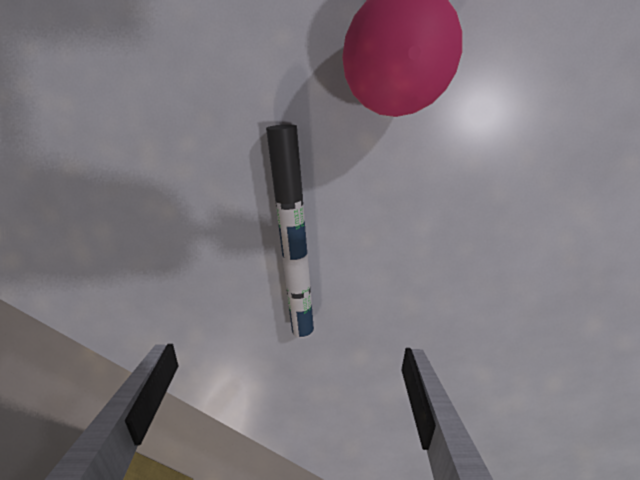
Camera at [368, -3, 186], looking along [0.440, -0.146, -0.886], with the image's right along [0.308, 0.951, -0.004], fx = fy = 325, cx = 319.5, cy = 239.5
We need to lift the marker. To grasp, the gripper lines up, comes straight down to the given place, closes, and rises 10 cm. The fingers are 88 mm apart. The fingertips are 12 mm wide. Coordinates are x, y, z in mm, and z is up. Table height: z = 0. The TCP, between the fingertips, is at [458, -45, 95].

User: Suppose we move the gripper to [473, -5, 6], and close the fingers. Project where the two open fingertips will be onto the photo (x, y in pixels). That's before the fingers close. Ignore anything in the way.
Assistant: [300, 247] and [439, 250]

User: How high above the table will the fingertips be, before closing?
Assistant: 6 mm

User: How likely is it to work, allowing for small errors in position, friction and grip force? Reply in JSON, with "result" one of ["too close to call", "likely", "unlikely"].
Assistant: {"result": "unlikely"}
